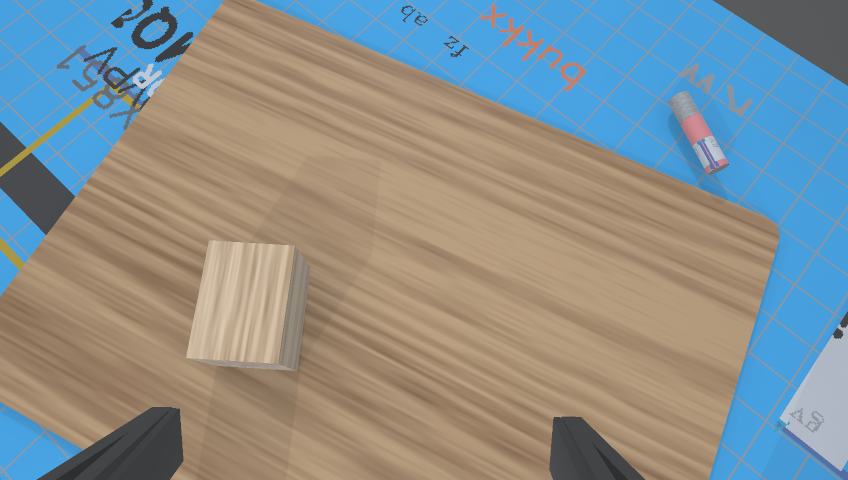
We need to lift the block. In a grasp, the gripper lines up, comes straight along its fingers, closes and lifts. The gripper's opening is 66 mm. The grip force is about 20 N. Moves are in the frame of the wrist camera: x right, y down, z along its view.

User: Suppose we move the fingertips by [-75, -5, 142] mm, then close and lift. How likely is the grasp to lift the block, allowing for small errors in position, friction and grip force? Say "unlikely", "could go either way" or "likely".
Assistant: likely

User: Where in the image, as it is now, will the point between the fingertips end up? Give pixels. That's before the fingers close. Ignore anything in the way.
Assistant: [233, 309]
